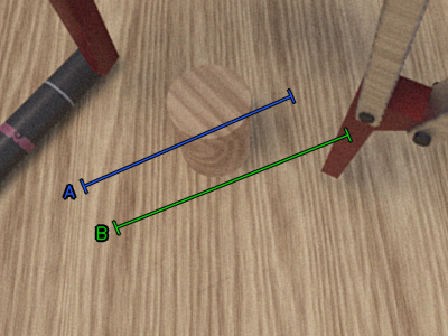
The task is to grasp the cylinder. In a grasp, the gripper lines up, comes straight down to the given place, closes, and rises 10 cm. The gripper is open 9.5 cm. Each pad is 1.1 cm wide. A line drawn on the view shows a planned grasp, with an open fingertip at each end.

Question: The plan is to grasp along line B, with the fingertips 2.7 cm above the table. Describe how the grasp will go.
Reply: The fingers miss it, and close on air.
